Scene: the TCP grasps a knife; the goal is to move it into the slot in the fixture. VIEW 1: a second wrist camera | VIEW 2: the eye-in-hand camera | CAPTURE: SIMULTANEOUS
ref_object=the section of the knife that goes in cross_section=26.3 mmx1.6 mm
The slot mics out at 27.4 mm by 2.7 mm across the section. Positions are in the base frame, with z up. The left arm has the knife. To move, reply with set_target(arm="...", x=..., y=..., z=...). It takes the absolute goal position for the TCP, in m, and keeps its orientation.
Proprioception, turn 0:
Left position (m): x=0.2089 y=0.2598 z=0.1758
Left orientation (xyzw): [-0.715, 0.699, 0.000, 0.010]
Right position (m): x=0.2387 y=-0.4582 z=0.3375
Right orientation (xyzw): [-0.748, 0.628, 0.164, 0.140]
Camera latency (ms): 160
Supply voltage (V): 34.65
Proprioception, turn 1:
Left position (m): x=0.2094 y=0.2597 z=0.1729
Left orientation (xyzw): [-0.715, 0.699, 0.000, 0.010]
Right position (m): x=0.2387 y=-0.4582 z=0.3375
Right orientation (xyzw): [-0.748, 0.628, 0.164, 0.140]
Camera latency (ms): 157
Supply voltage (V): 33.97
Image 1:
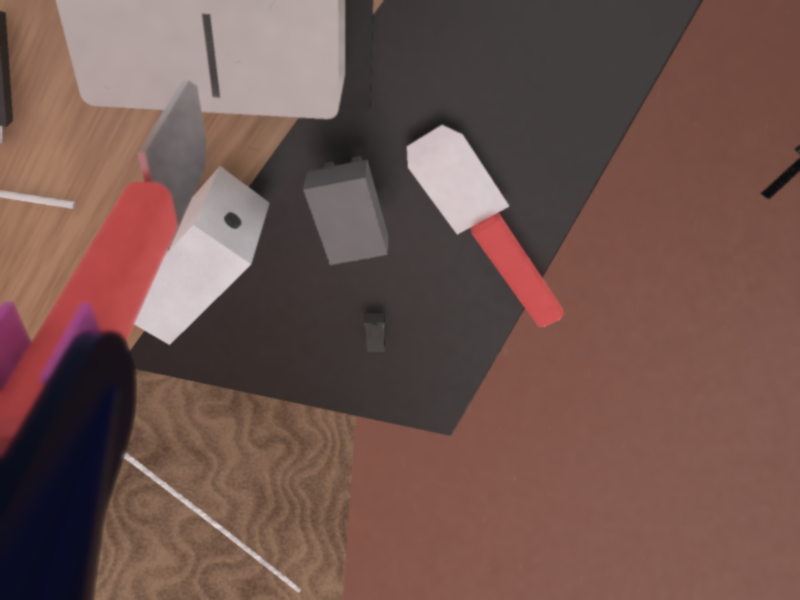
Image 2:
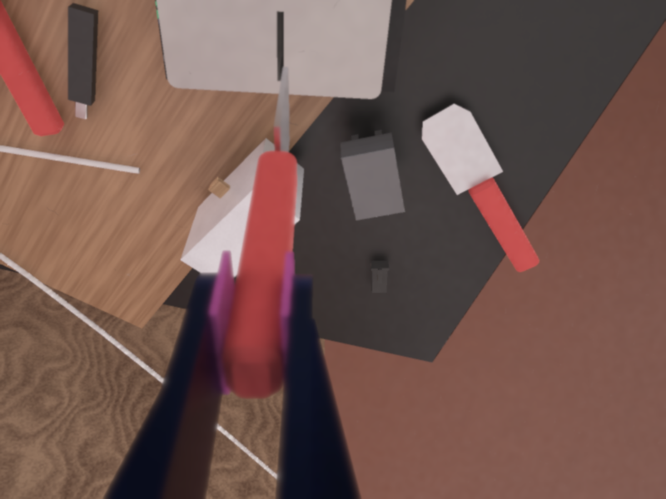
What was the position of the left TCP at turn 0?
x=0.2089 y=0.2598 z=0.1758
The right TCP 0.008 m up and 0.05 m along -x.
set_target(arm="right", x=0.1887, y=-0.4582, z=0.3455)
